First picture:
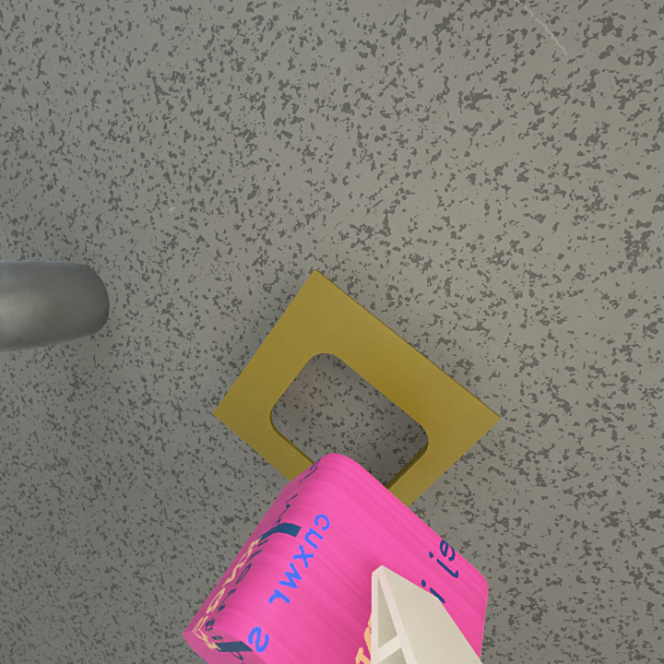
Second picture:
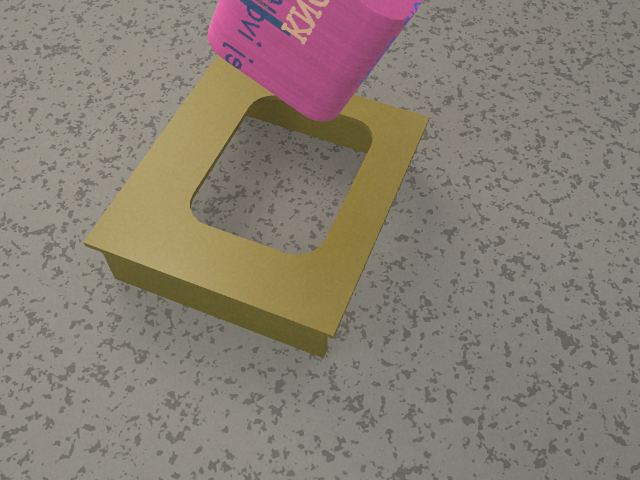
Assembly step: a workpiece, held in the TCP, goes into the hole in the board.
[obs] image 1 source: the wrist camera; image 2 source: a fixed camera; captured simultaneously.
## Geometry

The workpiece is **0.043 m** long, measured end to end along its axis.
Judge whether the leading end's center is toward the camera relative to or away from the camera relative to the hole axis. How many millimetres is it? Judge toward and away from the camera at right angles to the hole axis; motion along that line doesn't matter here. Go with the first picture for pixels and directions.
away, 8 mm

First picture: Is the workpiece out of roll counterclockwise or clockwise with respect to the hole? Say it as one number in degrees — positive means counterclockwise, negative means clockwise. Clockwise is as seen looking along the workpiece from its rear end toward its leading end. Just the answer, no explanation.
-3

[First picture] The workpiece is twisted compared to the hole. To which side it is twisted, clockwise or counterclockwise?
Clockwise

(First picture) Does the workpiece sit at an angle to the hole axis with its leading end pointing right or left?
right

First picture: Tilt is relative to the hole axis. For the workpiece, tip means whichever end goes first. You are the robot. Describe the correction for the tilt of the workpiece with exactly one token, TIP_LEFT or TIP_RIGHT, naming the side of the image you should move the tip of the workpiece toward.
TIP_LEFT

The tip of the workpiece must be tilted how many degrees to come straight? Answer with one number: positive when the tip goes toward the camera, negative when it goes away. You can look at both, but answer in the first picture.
-22°

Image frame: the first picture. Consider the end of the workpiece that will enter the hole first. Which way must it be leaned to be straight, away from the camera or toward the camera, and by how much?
Away from the camera, 22°
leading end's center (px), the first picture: (373, 535)
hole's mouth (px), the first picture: (345, 429)
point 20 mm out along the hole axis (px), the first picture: (333, 454)
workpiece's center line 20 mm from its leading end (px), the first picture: (345, 605)
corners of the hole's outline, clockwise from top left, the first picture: (321, 343), (438, 439), (367, 510), (262, 420)
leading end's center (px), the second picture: (308, 26)
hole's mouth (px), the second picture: (284, 168)
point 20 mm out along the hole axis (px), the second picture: (282, 126)
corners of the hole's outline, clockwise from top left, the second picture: (260, 89), (380, 126), (313, 262), (179, 215)
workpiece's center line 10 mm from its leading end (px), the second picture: (321, 3)
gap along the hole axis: 41 mm
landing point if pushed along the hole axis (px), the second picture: (309, 122)
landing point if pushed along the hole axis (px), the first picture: (386, 463)

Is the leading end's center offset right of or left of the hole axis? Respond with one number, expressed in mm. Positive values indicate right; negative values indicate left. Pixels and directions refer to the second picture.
9
